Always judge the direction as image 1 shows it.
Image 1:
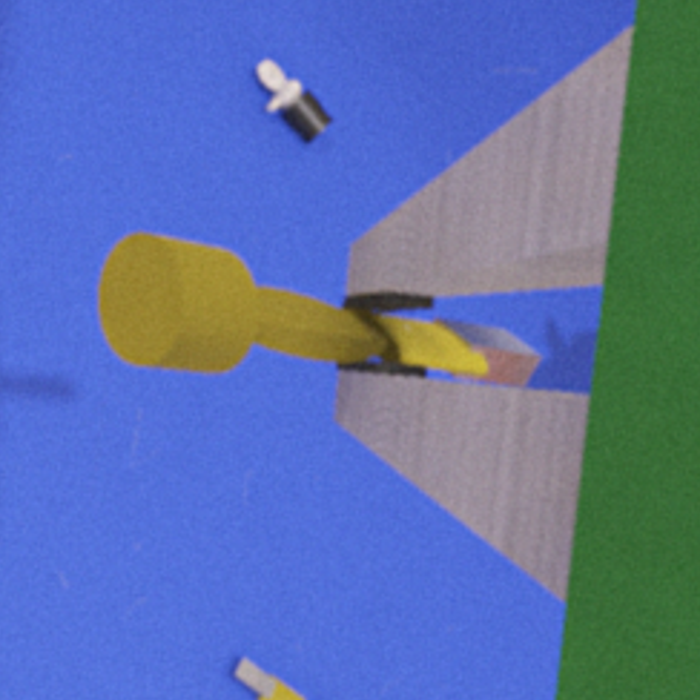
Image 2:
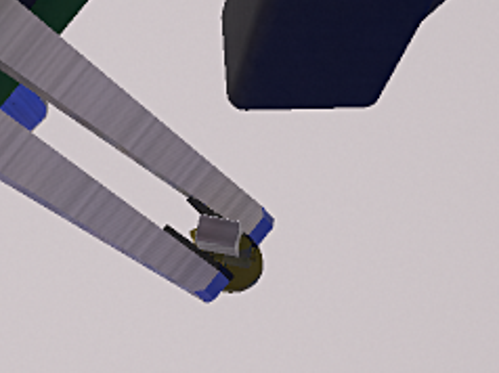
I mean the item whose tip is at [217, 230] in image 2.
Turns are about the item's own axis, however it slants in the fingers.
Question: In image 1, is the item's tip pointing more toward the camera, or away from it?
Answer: Away
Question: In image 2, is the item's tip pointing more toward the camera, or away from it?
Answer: Toward
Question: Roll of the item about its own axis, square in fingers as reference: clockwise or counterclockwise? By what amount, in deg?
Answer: Clockwise, 27°
